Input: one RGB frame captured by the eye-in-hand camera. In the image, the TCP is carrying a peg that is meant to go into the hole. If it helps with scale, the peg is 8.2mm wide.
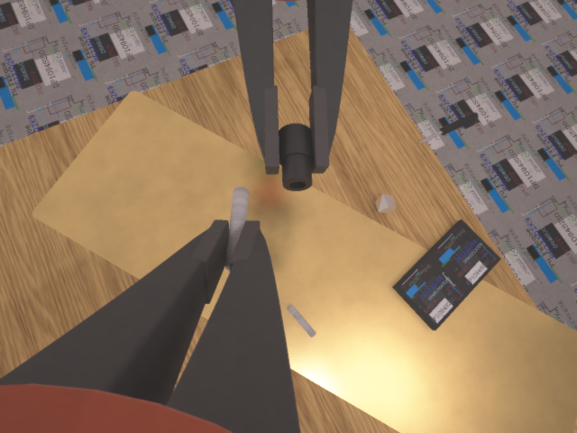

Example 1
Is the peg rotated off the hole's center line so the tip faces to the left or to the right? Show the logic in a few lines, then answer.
Tip at (241, 189)
30 mm back along its center line: (236, 242)
If it were straight, that would be at (240, 243)
The difference has a component of 4.1 px to the left
At about 2.02 px/mm, that's 4.1 / 2.02 = 2.0 mm
Its back end leans asin(2.0 / 30) = 4° that way, so its tip points to the right
Answer: Right
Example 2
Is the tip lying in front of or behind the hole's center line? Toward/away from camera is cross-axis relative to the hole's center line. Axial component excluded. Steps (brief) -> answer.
Tip at (241, 189), hole at (297, 185)
Gap along the axis ≈ 0.4 mm
Pushed straight in, it lands at (241, 188)
Its miss has a component of 2.2 px away from the viewer
Scale that way ≈ 0.82 px/mm
Offset = 2.2 / 0.82 = 2.7 mm
Answer: Behind
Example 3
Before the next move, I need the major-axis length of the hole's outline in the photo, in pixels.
16
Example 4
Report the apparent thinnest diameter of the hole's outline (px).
7
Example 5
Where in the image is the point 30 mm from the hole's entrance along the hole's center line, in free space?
(300, 239)
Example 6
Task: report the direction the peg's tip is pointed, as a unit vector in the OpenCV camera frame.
[0.02, -0.91, 0.42]
